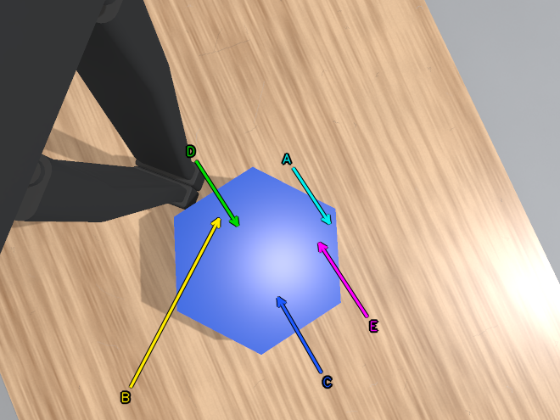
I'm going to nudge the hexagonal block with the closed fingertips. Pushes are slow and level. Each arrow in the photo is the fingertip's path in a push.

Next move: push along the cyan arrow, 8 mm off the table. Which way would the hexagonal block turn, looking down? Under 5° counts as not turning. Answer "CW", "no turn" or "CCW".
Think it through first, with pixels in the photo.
The push goes from (293, 168) to (329, 222).
In the photo, it goes mostly down.
The center of mass is at (259, 259).
The push's line passes right of the center of mass.
Pushing down, right of the center of mass, turns it clockwise.
Answer: CW
